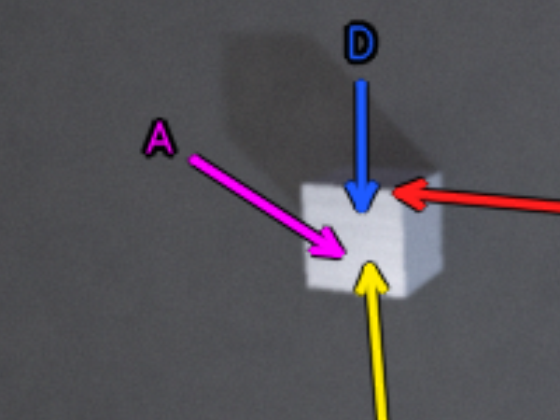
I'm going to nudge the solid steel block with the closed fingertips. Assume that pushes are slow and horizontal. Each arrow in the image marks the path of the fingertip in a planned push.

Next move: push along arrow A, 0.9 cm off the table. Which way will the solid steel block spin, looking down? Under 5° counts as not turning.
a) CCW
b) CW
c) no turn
a

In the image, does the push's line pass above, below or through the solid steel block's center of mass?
Below it

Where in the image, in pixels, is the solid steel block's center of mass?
(373, 228)
